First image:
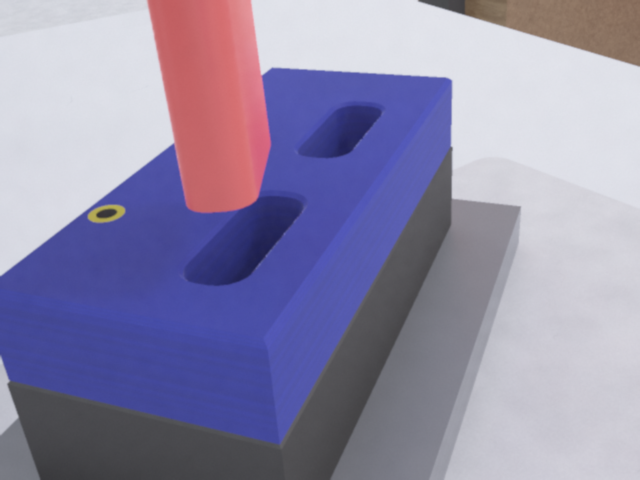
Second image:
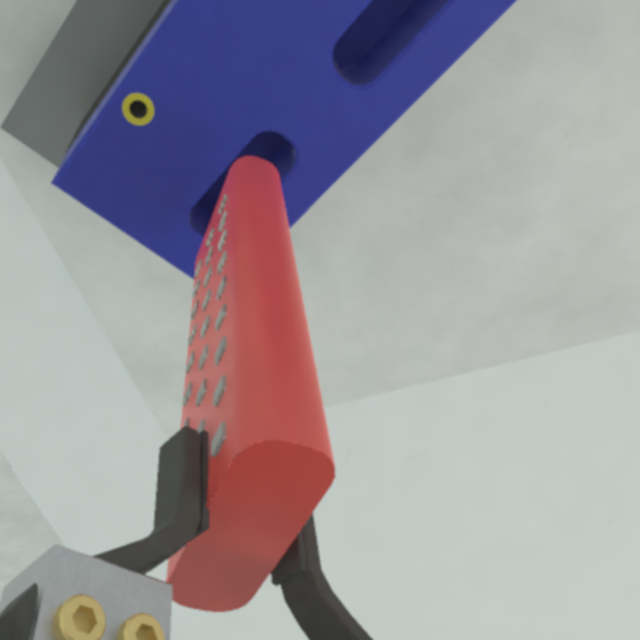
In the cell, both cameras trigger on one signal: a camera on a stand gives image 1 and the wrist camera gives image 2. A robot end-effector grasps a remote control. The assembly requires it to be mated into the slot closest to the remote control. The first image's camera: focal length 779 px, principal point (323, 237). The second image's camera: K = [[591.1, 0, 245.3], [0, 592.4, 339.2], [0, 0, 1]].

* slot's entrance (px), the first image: (246, 233)
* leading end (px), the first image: (231, 171)
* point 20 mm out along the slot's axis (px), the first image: (237, 162)
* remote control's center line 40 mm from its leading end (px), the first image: (204, 4)
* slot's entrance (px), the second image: (240, 190)
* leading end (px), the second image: (235, 223)
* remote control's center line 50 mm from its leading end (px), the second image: (237, 303)
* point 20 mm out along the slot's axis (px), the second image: (242, 216)
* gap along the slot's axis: 19.3 mm
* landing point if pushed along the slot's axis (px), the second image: (234, 197)
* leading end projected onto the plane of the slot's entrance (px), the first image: (241, 239)
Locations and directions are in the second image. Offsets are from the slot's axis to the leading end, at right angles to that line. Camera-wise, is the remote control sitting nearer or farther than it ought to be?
farther
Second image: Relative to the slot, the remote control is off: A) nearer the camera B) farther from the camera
B
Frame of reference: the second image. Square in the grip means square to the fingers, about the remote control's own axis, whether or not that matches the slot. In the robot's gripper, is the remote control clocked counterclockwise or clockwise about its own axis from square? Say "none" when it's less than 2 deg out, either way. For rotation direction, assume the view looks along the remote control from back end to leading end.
counterclockwise
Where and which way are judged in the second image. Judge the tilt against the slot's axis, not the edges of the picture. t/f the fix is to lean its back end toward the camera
false
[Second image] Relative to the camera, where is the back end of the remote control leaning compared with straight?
Toward the camera
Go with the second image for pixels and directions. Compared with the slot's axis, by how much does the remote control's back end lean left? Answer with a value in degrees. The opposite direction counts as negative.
1
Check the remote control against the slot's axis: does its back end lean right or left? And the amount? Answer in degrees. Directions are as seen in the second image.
left, 1 deg
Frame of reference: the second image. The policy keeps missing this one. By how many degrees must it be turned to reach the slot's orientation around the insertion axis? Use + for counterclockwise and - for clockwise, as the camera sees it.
-20°
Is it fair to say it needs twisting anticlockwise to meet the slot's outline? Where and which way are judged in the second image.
No
